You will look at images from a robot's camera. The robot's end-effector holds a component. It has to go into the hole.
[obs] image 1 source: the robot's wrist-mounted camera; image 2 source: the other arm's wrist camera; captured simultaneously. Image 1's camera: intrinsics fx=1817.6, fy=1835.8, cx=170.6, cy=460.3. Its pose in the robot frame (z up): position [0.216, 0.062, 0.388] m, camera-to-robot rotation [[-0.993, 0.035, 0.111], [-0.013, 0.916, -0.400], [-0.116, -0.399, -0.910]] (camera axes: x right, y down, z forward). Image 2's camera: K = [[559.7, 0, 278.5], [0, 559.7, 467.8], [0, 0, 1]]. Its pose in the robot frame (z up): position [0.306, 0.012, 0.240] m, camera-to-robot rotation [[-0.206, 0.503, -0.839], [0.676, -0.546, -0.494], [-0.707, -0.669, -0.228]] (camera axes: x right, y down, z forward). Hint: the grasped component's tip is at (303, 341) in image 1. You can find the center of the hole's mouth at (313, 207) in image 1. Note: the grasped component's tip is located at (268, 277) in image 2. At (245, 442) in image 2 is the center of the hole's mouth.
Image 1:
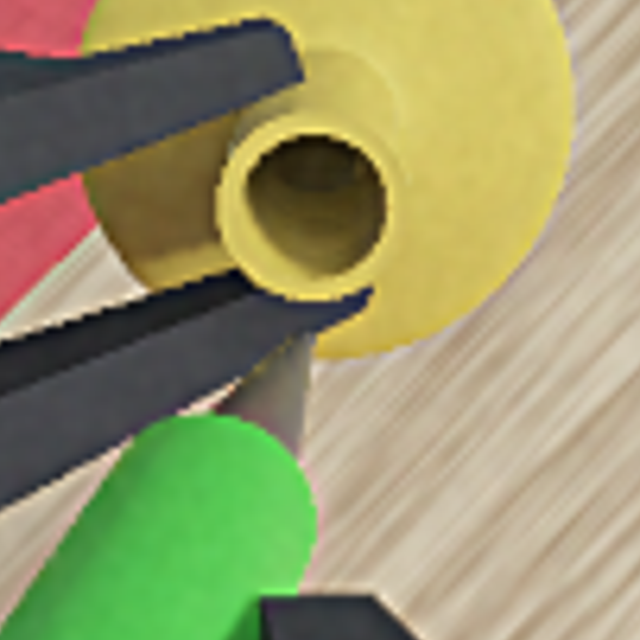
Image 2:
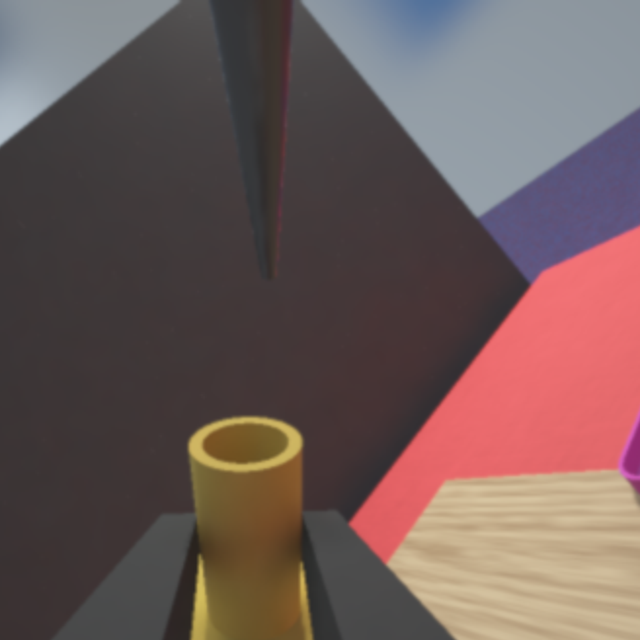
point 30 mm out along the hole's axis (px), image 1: (307, 291)
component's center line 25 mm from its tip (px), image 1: (249, 441)
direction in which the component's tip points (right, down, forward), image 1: [0.23, -0.37, 0.90]
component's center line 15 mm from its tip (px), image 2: (262, 164)
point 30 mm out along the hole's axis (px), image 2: (236, 265)
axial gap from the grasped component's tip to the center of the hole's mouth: 28.6 mm
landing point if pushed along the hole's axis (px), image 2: (272, 446)
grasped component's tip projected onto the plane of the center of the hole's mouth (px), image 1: (309, 256)
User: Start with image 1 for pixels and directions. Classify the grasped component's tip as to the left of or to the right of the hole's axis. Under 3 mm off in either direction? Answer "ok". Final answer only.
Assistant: ok
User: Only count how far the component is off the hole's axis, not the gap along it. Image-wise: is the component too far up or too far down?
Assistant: Too far down
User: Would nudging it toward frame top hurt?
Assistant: No
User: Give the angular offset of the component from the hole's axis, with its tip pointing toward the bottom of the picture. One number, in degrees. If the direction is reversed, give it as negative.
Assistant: 0
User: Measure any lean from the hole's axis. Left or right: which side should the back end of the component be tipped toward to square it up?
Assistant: Right
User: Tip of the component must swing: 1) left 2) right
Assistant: 1
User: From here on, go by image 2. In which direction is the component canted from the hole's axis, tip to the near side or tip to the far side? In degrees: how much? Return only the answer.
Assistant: far side, 8°
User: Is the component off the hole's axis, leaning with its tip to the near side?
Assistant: no
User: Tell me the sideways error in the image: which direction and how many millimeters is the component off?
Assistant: Right, 4.8 mm
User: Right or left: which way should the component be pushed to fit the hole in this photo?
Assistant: It should be pushed to the left.
